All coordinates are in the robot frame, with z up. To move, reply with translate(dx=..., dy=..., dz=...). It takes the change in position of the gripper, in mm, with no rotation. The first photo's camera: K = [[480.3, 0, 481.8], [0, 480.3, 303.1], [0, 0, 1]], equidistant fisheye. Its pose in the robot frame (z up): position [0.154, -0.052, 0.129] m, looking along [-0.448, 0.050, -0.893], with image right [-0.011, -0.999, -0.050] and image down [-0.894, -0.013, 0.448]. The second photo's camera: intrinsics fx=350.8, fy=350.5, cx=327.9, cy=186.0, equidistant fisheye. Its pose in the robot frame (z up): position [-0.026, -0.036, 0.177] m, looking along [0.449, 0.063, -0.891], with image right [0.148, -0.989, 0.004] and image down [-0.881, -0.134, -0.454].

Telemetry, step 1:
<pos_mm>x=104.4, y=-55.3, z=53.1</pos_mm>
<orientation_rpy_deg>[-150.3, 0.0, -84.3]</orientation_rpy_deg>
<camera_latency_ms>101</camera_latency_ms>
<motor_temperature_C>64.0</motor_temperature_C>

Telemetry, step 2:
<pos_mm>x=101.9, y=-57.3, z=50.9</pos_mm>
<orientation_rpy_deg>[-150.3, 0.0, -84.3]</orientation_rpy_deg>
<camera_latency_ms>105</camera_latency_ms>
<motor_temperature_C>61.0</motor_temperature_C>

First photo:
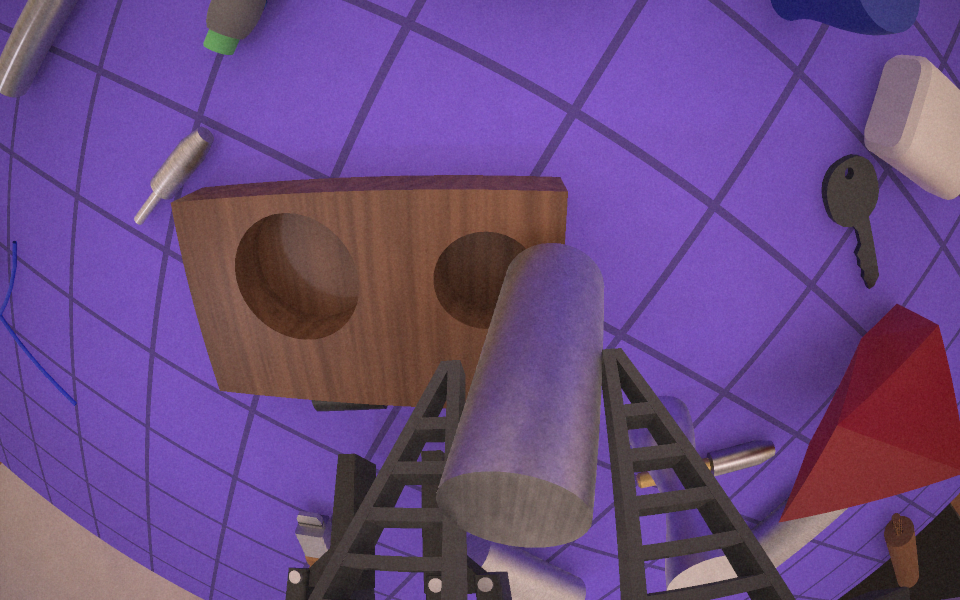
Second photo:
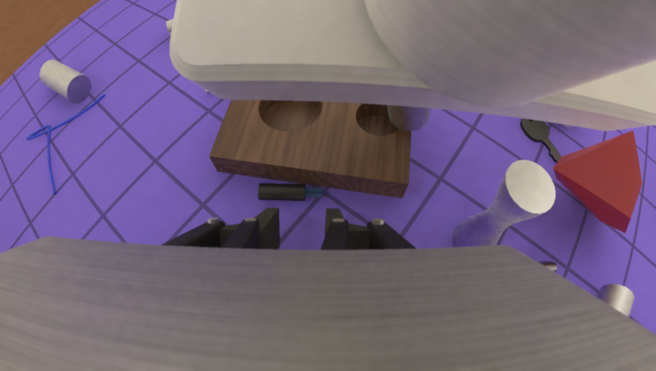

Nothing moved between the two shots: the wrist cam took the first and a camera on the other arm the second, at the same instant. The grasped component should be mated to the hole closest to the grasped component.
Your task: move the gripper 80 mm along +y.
translate(dx=0.0, dy=80.0, dz=0.0)
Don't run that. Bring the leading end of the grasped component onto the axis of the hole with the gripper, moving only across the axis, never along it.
translate(dx=-1.9, dy=16.8, dz=0.0)
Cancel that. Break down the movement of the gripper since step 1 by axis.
x=-2.5, y=-2.0, z=-2.2
